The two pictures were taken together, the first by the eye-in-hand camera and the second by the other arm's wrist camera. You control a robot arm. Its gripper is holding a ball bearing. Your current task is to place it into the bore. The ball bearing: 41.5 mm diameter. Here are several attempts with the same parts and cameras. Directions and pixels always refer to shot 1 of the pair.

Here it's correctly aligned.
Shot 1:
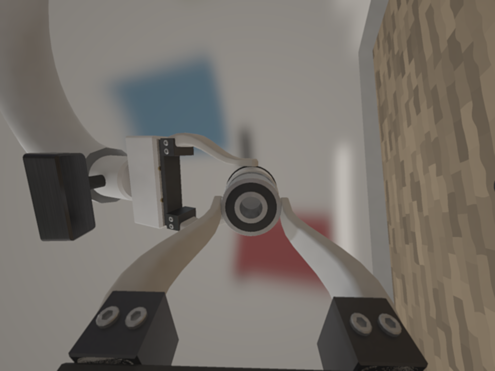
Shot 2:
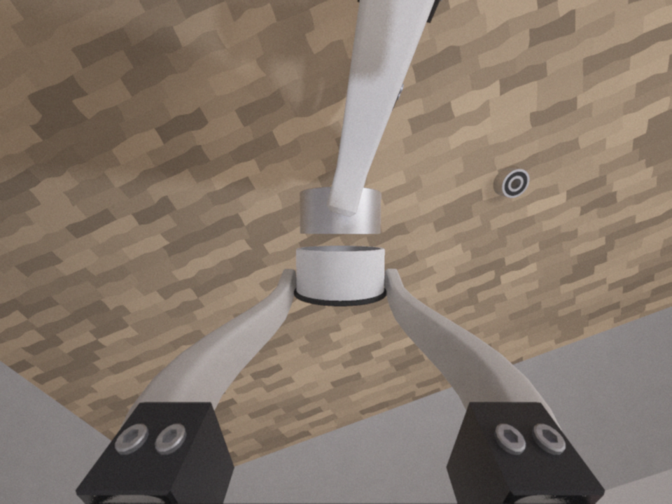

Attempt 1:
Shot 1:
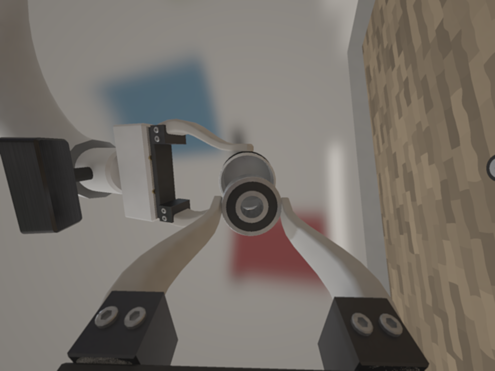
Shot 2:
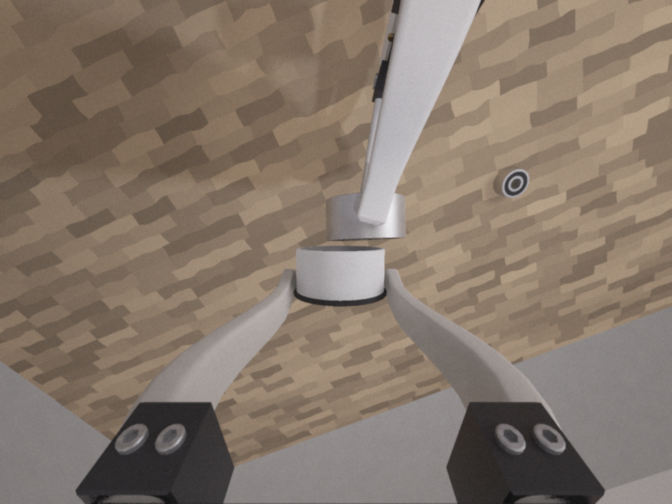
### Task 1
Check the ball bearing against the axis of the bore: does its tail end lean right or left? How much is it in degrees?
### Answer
4° right

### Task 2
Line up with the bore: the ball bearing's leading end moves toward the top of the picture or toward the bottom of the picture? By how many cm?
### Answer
1.4 cm up

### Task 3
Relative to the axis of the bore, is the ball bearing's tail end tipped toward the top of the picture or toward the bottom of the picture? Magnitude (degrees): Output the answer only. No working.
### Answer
2° up

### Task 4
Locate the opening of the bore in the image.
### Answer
(247, 182)

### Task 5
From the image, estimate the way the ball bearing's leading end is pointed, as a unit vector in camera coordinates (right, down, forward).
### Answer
[-0.09, -0.16, 0.98]

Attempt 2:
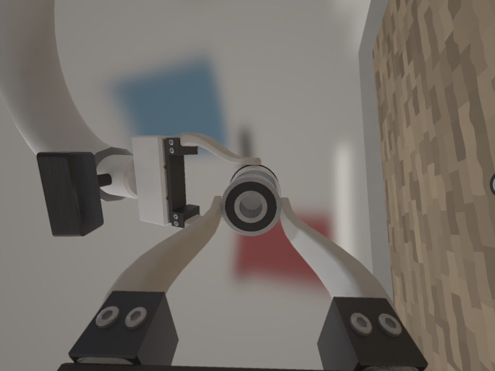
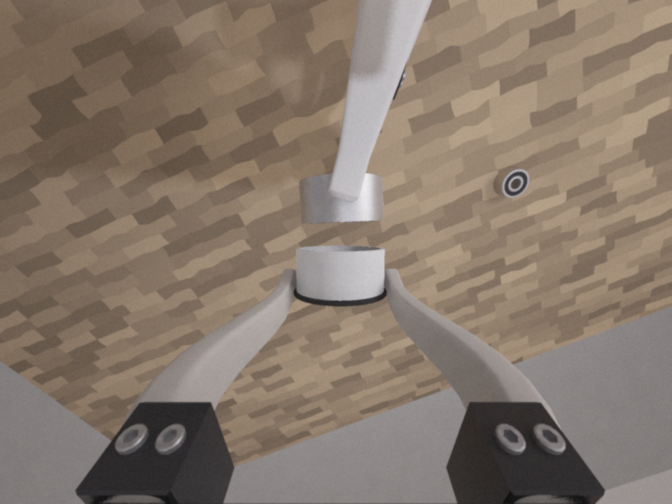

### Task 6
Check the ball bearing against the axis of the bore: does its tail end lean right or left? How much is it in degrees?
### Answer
2° left

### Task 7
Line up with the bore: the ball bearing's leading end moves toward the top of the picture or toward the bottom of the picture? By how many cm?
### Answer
0.1 cm up

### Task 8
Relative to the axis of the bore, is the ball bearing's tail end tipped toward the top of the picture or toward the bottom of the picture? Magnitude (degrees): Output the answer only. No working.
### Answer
3° up

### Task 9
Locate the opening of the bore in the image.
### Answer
(254, 194)

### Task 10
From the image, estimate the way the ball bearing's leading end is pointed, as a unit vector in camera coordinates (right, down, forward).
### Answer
[0.04, -0.15, 0.99]

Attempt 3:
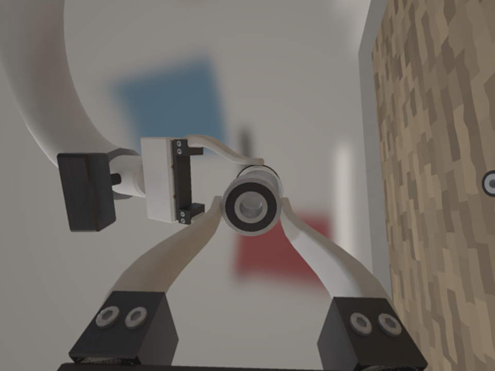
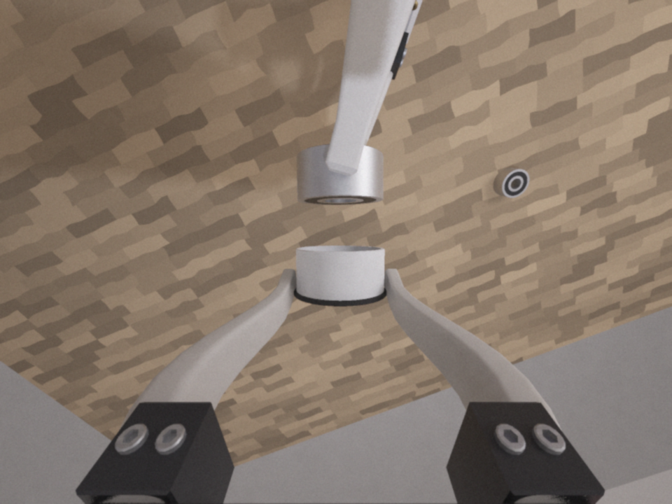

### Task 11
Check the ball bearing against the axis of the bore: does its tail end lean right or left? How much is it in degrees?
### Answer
0°

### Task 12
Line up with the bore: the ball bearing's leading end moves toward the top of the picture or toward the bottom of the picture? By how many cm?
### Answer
0.0 cm

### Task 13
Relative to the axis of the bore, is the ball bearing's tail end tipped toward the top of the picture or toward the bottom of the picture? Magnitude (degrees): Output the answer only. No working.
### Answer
1° up

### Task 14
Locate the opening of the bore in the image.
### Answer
(258, 192)

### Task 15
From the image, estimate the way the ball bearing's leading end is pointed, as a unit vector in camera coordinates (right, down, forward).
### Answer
[0.01, -0.18, 0.98]

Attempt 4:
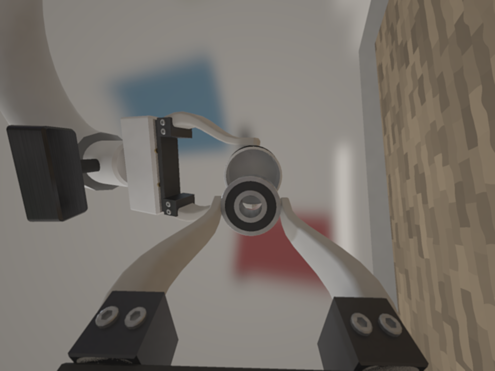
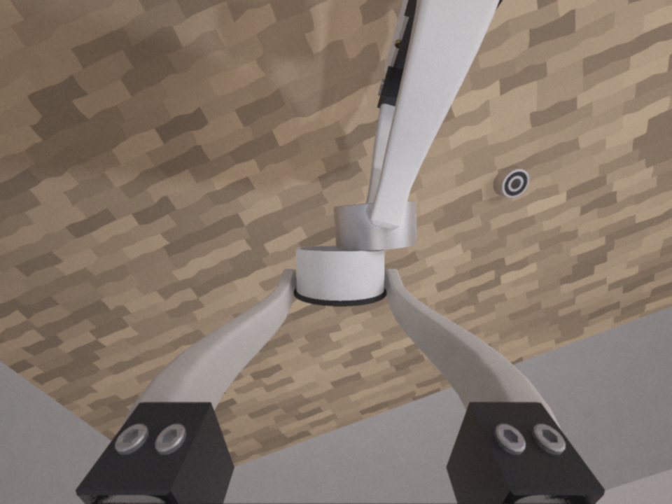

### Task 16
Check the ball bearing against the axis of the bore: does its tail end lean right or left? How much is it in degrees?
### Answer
3° left

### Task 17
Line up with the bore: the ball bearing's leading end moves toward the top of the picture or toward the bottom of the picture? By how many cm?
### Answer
1.9 cm up

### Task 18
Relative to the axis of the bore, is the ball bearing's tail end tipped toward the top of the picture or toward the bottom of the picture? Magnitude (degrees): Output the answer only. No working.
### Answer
4° up

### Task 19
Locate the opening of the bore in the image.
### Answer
(252, 176)

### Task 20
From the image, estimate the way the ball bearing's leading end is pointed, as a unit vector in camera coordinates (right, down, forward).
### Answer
[0.07, -0.13, 0.99]
